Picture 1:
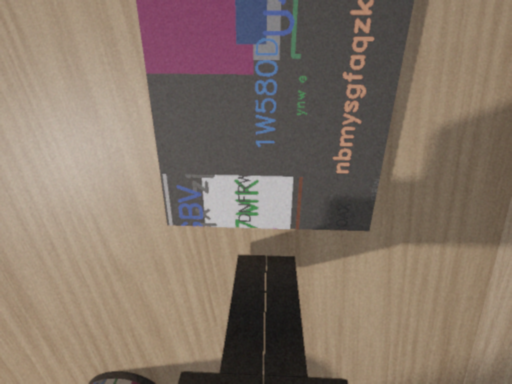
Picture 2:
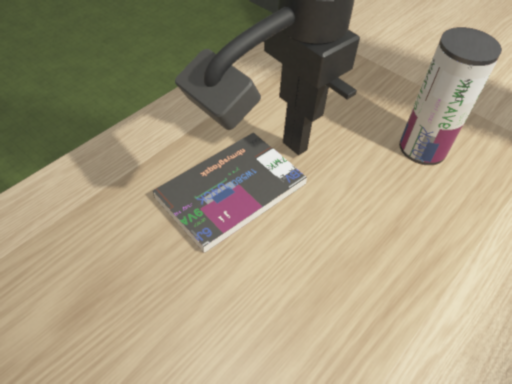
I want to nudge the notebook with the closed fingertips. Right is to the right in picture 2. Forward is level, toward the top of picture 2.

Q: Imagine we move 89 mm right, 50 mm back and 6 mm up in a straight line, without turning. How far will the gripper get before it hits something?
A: All the way
